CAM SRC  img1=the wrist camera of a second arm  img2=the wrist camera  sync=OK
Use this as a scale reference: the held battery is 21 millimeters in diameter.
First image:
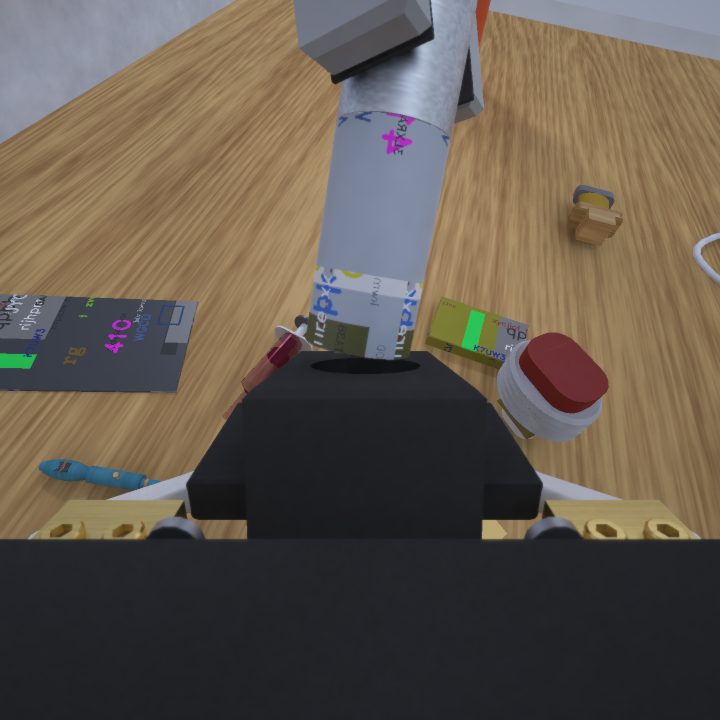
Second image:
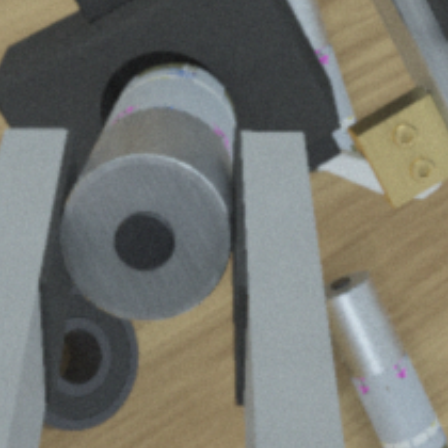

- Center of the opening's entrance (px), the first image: (365, 364)
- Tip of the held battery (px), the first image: (357, 347)
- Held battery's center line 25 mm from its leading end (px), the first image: (378, 219)
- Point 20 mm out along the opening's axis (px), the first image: (365, 265)
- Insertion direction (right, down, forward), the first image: [0.00, 0.99, 0.13]
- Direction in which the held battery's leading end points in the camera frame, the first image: [-0.17, 0.97, 0.20]
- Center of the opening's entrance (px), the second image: (164, 111)
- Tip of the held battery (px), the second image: (175, 123)
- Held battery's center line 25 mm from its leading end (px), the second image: (166, 155)
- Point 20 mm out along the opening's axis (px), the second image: (159, 156)
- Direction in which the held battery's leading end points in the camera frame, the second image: [0.02, -0.19, 0.98]
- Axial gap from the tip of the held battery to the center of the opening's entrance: 4 mm
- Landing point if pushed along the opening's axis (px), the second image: (175, 115)
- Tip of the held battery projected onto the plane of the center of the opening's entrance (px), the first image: (357, 365)
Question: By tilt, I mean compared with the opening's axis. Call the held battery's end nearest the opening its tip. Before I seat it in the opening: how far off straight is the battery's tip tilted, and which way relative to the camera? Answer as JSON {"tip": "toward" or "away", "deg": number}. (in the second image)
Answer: {"tip": "away", "deg": 10.1}
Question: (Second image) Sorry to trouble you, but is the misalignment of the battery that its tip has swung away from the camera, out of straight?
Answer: Yes
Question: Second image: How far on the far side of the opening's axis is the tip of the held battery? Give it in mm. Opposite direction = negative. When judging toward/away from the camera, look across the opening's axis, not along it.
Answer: 1
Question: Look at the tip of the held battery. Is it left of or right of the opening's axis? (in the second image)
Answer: Right
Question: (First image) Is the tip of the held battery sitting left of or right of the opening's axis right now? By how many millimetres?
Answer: 2 mm left
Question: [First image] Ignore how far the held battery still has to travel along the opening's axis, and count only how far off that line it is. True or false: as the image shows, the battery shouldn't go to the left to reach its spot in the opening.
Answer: True
